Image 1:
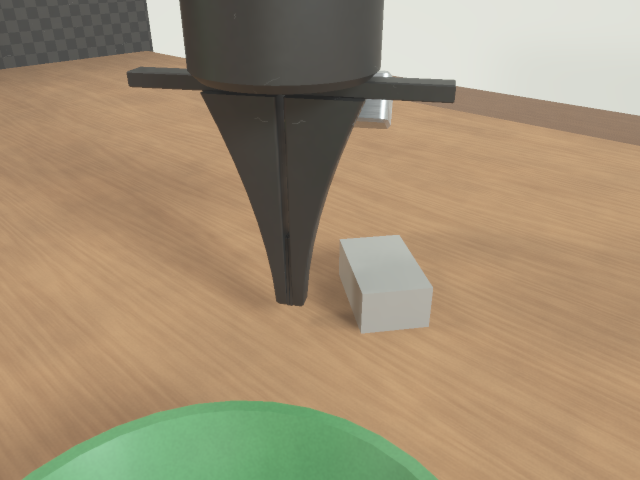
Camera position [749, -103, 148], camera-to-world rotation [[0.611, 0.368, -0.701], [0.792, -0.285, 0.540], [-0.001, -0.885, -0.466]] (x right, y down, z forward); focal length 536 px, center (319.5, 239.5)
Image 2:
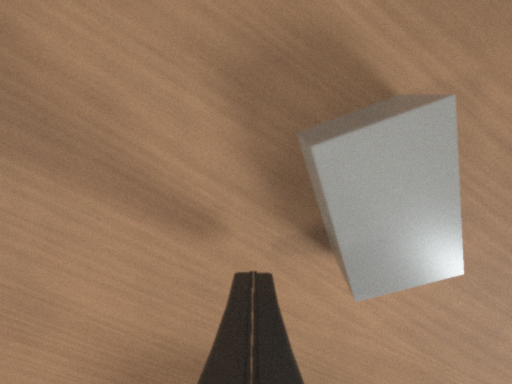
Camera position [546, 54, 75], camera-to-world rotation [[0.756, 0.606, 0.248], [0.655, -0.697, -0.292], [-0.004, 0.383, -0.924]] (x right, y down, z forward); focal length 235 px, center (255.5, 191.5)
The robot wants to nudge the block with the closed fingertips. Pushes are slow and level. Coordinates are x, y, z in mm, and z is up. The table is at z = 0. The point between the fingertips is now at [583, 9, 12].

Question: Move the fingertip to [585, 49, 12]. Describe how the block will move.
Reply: It slides, and turns clockwise by about 15° (seen from above).
